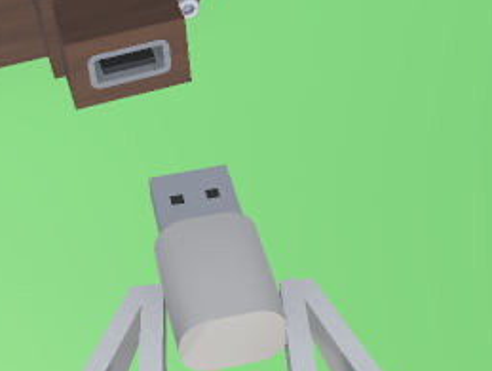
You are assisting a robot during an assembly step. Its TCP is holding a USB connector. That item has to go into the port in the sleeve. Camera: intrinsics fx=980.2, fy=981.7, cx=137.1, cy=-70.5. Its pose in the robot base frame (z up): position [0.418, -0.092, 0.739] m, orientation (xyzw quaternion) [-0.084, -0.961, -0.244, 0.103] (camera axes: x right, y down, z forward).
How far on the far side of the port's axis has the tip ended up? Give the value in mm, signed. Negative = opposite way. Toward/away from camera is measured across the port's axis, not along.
+2.2

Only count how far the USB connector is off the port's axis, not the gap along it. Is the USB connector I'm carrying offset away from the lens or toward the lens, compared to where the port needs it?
It's offset away from the lens.

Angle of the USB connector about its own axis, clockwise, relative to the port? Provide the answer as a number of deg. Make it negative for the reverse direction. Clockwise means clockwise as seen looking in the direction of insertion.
+1

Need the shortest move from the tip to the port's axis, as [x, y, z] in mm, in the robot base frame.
[1.9, -1.8, 0.0]

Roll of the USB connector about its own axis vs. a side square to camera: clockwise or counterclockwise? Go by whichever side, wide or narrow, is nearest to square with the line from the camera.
Clockwise

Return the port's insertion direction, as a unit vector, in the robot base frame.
[0.00, 0.00, -1.00]

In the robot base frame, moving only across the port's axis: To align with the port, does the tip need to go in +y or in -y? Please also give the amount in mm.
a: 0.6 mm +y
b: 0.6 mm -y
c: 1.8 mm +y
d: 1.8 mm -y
d

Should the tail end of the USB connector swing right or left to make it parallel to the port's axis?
Right

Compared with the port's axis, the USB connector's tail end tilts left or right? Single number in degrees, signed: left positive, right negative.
+5
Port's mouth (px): (129,64)
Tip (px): (188,181)
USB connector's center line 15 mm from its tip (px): (209,255)
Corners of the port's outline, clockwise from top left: (93,61), (162,44), (165,67), (97,83)
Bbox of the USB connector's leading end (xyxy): [148, 163, 227, 198]
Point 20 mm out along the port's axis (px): (159,135)

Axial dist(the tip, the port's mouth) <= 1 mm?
No
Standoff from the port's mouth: 29.5 mm
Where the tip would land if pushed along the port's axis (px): (141,69)
